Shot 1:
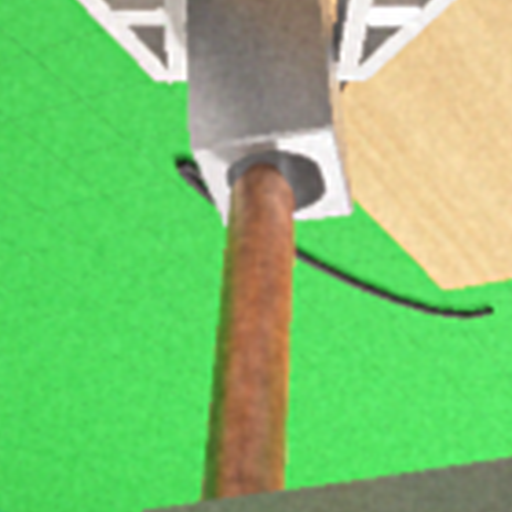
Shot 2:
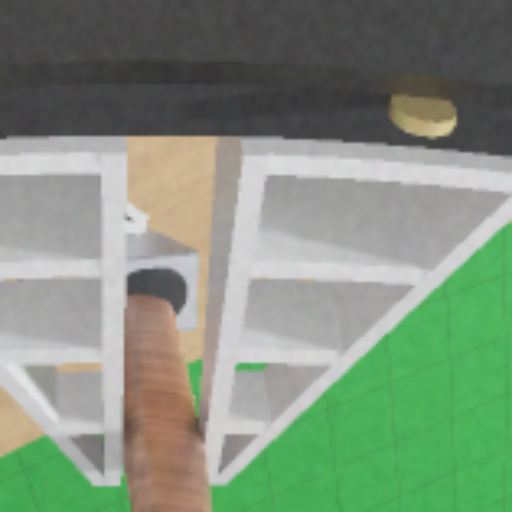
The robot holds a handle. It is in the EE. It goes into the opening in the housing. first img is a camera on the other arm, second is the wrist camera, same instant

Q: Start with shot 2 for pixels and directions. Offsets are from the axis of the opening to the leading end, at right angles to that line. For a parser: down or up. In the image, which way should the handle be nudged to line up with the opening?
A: up
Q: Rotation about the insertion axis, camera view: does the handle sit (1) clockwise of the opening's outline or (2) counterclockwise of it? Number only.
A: 1
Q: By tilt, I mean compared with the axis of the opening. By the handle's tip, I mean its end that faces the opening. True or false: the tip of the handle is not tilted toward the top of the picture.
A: False
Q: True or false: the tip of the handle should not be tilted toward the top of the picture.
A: True
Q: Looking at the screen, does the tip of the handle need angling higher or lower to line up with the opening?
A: Lower
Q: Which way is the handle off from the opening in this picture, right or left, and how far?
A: Left, 1.9 mm
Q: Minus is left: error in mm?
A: -1.9 mm
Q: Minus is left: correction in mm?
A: 1.9 mm
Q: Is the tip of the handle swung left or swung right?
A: It's swung right.
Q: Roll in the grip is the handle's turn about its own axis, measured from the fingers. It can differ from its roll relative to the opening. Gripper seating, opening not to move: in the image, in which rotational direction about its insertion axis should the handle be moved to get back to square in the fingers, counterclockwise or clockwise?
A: Counterclockwise
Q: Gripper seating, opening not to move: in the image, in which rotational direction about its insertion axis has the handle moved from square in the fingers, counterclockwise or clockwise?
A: Clockwise
